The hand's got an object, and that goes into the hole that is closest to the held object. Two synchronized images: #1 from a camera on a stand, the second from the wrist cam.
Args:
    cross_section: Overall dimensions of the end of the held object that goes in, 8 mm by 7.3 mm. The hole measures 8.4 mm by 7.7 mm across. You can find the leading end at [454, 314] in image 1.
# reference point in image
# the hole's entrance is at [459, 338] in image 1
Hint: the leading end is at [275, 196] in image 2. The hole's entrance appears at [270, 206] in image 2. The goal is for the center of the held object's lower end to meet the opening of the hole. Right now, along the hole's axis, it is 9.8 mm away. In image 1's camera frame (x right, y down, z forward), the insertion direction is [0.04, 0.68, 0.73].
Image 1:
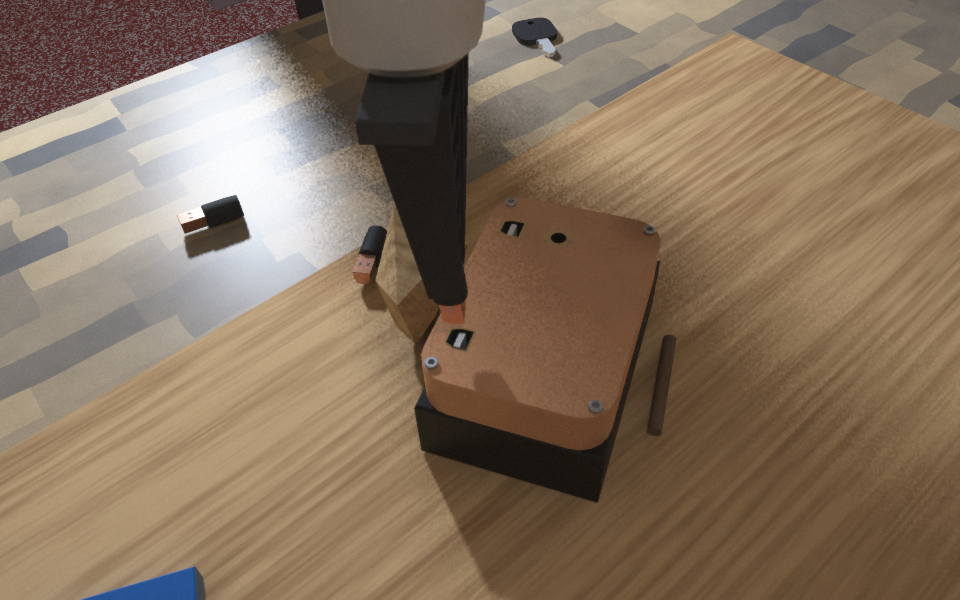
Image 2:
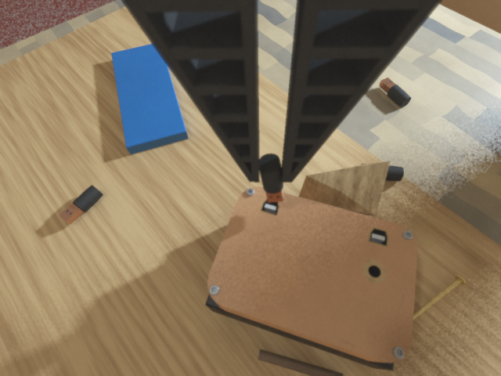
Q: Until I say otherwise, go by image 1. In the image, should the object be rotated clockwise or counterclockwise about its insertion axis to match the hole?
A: clockwise

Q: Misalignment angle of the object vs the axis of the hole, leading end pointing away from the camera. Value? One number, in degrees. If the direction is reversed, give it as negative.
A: 7

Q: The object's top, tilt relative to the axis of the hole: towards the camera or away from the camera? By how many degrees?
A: towards, 7°

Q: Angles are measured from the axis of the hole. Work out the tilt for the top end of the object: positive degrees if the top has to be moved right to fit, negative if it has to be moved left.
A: +4°

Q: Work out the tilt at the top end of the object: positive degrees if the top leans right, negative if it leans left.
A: -4°

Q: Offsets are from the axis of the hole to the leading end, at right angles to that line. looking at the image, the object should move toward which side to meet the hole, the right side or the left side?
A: the right side

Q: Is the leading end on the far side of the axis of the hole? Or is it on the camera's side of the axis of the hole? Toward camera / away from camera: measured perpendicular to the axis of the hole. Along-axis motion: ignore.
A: far side
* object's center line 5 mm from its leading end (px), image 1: [452, 306]
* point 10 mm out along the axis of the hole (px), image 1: [457, 319]
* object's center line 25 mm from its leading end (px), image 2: [270, 169]
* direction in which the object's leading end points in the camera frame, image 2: [0.15, 0.53, 0.84]
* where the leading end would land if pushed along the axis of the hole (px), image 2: [274, 204]
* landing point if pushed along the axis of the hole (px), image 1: [456, 333]
